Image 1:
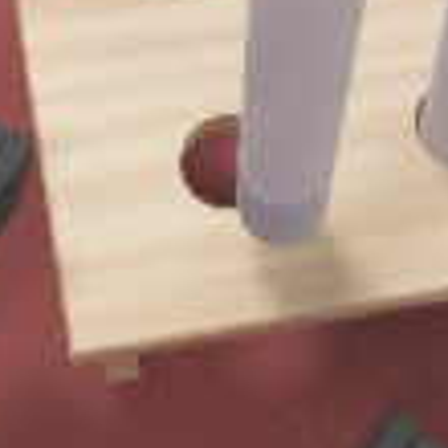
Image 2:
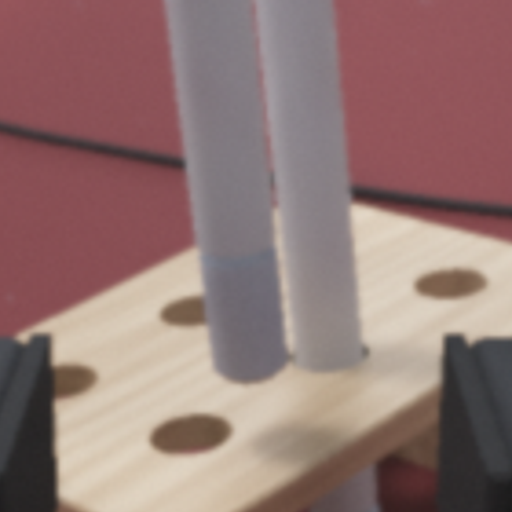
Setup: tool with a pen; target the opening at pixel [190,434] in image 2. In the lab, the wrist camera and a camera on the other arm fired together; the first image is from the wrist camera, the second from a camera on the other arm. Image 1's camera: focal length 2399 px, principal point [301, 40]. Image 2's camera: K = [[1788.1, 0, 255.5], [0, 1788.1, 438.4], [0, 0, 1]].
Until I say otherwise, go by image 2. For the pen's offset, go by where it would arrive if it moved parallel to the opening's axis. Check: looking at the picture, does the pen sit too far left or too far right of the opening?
Too far right

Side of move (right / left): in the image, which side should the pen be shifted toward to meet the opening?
Left

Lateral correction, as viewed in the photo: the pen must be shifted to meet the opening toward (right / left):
Left

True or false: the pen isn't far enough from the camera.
True

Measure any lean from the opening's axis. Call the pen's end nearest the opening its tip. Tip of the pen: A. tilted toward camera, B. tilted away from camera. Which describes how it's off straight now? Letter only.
A
